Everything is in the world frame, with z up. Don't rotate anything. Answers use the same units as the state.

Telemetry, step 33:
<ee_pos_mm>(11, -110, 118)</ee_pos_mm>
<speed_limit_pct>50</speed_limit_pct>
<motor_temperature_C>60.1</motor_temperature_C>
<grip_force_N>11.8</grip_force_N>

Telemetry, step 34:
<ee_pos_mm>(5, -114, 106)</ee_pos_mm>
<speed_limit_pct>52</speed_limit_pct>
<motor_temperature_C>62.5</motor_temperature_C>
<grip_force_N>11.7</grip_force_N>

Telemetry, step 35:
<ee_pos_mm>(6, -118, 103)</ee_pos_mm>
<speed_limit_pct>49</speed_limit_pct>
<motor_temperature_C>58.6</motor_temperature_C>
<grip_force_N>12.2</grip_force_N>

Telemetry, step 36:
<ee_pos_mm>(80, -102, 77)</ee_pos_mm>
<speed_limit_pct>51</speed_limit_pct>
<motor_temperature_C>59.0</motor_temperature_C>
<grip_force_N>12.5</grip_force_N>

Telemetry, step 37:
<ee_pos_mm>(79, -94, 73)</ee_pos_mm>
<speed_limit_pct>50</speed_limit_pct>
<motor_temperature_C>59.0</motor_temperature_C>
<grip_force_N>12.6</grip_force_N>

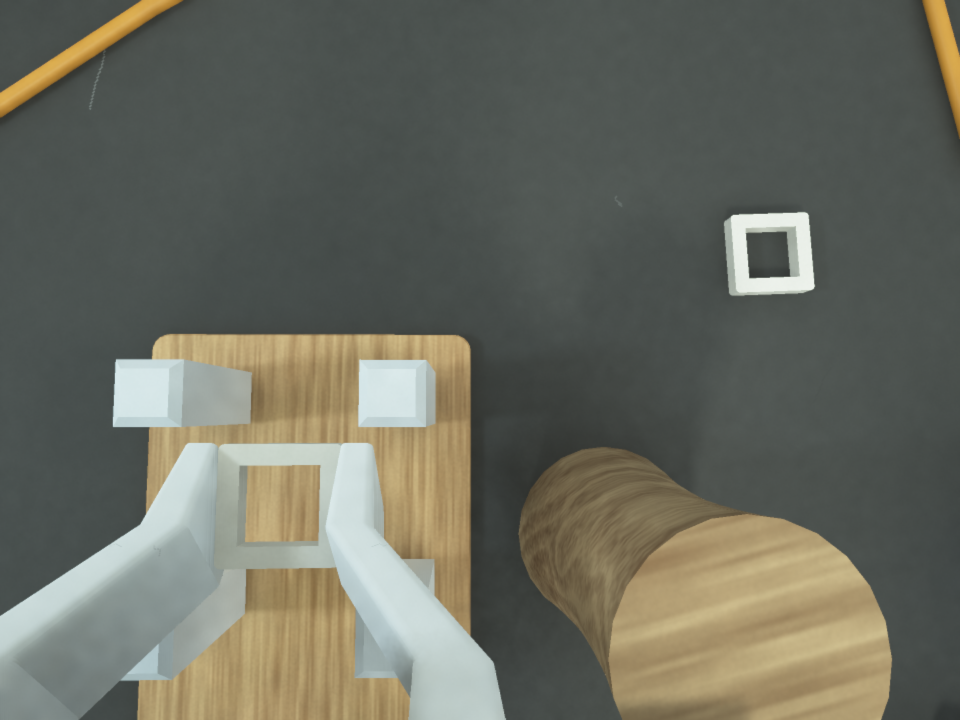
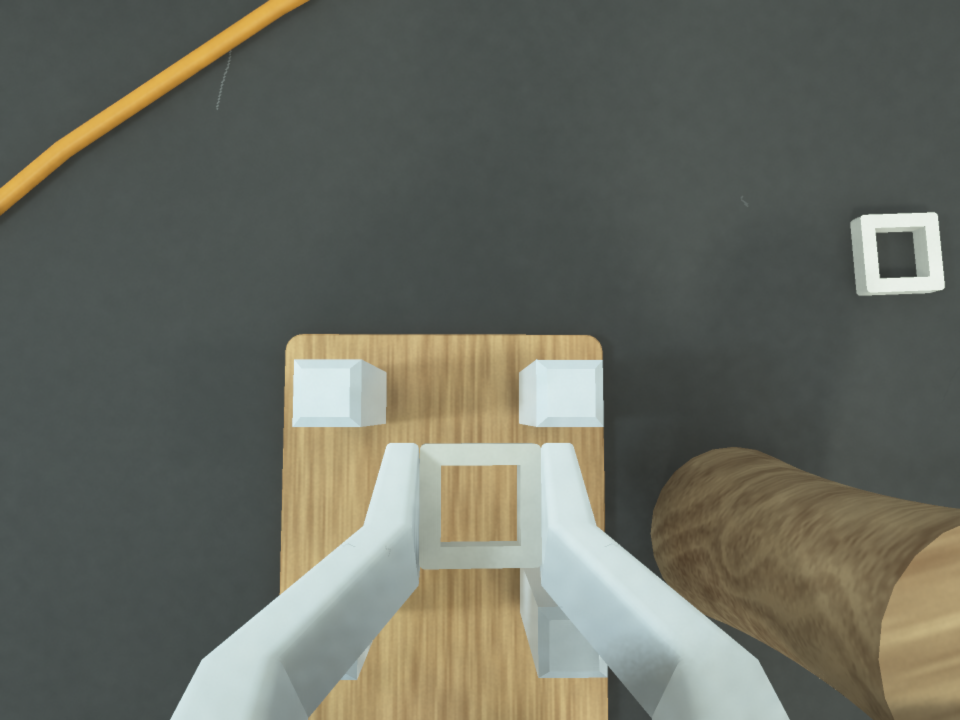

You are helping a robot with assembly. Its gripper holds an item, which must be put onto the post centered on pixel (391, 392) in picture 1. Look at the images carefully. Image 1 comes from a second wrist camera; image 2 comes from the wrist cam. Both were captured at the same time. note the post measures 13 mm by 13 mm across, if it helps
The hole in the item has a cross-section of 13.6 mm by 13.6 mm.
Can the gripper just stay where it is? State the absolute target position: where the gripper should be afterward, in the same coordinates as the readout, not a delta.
(79, -94, 73)

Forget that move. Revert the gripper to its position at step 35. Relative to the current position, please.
(-73, -24, 30)
